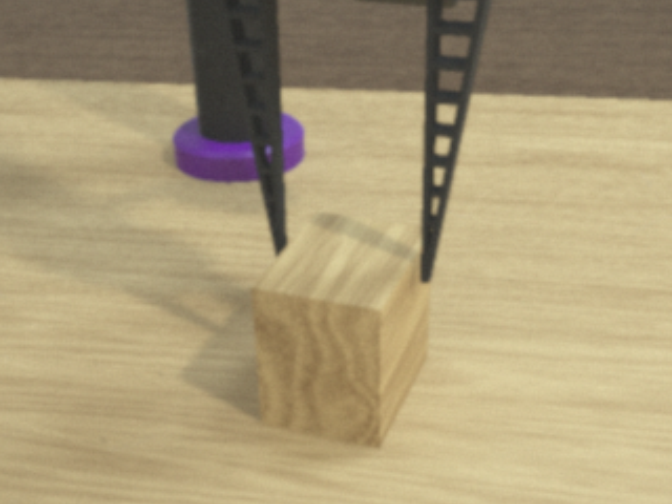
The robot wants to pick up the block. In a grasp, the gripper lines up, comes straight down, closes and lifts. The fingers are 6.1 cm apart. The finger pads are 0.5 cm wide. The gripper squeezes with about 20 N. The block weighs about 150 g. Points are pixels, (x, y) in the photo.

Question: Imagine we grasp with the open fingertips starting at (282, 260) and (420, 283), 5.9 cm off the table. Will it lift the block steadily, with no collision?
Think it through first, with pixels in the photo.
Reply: Way in: clear.
The fingers overlap it by 0.8 cm from their tips.
Width at the pads: 5.2 cm
Once gripped, the pads press on it head-on.
Weight: about 150 g
Center of mass: (347, 325), 0.2 cm horizontally from the middle of where it's gripped
The pads can hold that.
Answer: Yes
